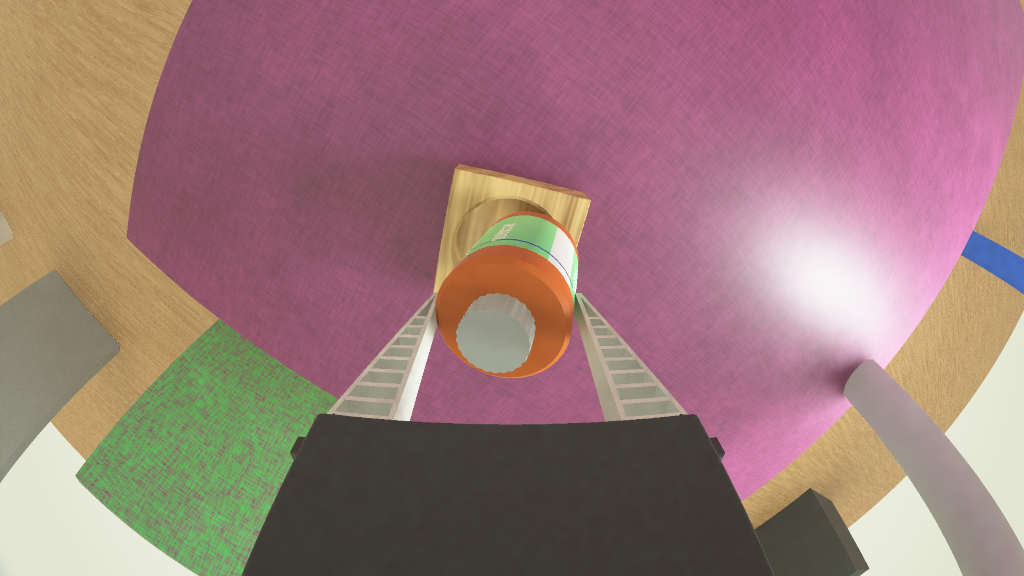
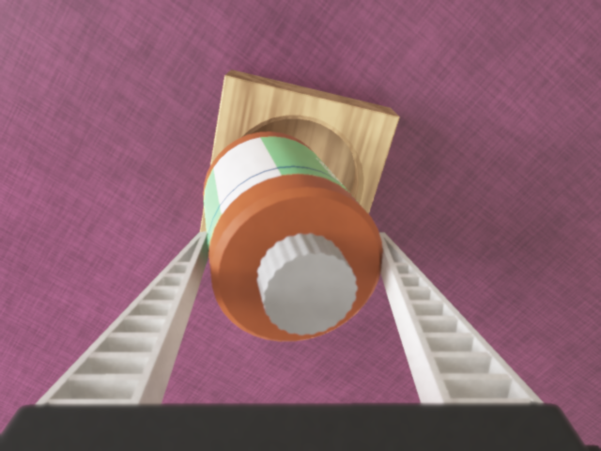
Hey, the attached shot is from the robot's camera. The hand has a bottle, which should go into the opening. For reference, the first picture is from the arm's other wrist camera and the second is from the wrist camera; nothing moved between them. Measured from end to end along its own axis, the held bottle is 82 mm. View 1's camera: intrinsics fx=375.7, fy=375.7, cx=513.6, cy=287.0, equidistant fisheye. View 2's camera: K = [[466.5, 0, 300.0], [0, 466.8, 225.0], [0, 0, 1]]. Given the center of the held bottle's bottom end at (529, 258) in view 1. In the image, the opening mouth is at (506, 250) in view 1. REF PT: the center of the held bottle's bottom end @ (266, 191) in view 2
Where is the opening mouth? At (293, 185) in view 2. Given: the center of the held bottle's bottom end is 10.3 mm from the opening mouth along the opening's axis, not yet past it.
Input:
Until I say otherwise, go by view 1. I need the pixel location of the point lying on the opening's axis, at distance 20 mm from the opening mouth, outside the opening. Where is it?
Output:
(506, 264)
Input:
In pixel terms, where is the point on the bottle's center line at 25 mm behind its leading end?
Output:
(521, 277)
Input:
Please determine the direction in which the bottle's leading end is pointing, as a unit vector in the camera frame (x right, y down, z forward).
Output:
[0.19, -0.42, 0.89]
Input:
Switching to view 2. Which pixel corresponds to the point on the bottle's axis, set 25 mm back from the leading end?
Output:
(276, 214)
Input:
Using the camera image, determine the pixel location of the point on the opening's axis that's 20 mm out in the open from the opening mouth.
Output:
(294, 201)
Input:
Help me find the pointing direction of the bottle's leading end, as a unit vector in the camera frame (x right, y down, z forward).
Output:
[-0.22, -0.41, 0.89]
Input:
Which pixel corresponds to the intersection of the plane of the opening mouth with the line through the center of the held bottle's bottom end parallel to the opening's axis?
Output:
(267, 183)
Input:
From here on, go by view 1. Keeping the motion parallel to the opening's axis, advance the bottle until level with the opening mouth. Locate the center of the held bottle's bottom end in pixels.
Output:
(528, 252)
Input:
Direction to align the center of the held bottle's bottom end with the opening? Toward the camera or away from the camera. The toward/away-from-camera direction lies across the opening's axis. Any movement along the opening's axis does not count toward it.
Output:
toward
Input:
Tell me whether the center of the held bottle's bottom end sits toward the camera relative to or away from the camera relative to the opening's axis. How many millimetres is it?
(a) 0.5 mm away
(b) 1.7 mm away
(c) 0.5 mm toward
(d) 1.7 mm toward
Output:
b
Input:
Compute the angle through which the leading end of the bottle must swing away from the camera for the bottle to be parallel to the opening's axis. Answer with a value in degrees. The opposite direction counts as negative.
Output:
-1
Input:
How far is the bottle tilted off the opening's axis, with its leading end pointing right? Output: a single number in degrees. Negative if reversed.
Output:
12
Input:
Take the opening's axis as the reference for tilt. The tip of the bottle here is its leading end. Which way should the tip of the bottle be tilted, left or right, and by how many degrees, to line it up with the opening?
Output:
Left, 12 degrees
